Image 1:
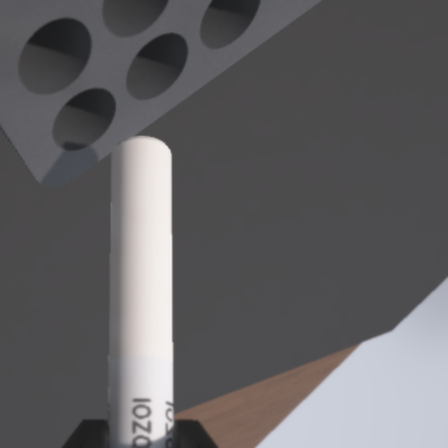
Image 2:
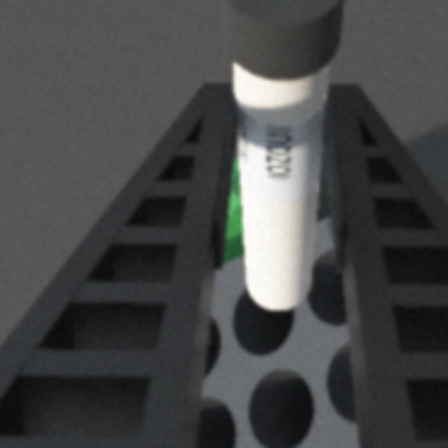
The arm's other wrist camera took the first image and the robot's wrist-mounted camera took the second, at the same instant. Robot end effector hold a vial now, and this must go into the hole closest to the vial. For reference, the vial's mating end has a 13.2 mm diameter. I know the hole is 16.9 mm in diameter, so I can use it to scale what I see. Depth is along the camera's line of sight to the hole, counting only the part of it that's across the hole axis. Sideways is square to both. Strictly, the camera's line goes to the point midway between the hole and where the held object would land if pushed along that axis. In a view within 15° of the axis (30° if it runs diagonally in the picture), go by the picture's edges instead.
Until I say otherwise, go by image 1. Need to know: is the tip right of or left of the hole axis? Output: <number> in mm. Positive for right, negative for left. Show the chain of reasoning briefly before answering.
Tip at (141, 151), hole at (84, 120)
Gap along the axis ≈ 15.0 mm
Pushed straight in, it lands at (106, 107)
Its miss has a component of 25.2 px right
Scale that way ≈ 4.46 px/mm
Offset = 25.2 / 4.46 = 5.7 mm
Answer: 5.7

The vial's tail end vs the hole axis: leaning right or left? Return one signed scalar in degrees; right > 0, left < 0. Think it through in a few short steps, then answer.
Tip at (141, 151)
50 mm back along its center line: (140, 370)
If it were straight, that would be at (276, 318)
The difference has a component of 138.3 px left
At about 4.92 px/mm, that's 138.3 / 4.92 = 28.1 mm
Its tail end leans asin(28.1 / 50) = 34° that way, so its tip points right
Answer: -34
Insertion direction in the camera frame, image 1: [-0.54, -0.78, 0.32]
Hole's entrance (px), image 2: (339, 285)
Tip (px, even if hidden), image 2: (279, 280)
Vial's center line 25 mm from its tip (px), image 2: (279, 228)
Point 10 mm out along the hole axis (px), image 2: (315, 277)
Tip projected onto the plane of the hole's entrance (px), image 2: (316, 292)

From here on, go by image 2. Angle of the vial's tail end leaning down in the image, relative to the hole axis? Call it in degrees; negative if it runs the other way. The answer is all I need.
-21

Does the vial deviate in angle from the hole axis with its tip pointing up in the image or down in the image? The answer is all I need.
Down
